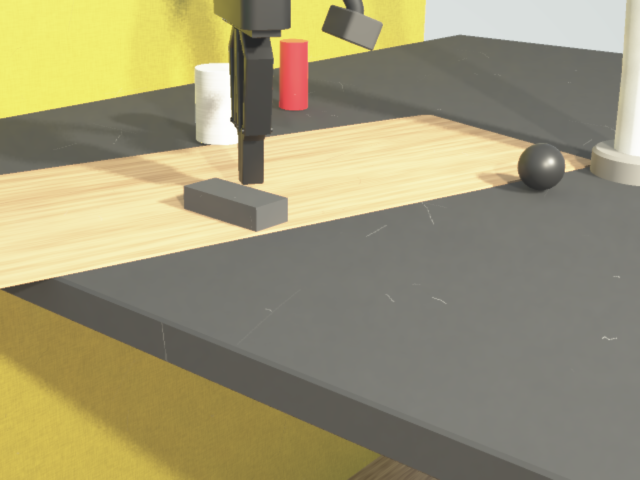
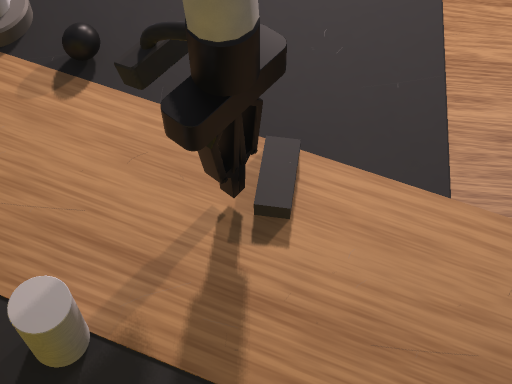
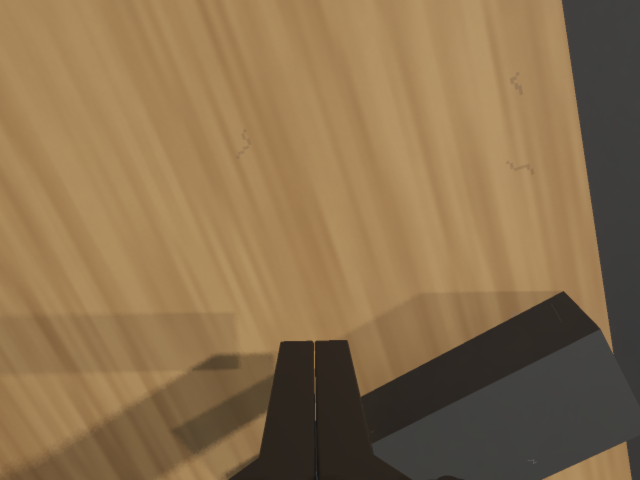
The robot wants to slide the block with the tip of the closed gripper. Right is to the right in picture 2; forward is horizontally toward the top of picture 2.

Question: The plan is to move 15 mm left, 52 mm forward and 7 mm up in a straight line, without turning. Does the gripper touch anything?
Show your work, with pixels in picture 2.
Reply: Path of the gripper's tip: (232, 188) to (217, 139)
Height above the table: 14 mm to 21 mm
Nothing is in the way.
Answer: No.
